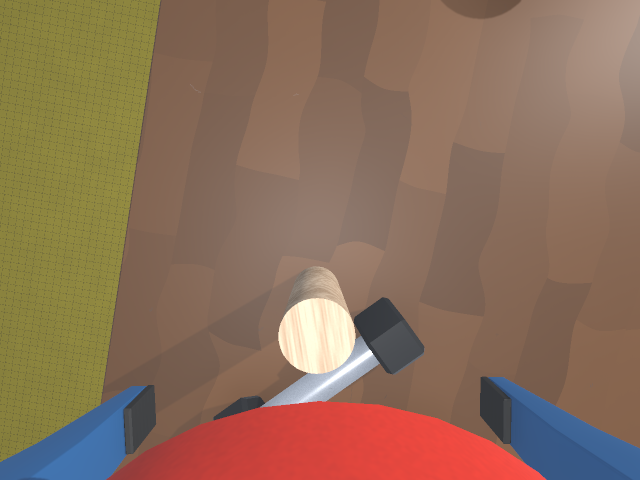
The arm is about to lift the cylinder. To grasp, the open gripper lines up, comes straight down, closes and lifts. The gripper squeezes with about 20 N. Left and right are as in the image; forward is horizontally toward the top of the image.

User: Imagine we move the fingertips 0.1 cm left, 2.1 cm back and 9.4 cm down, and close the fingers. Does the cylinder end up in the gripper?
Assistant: No
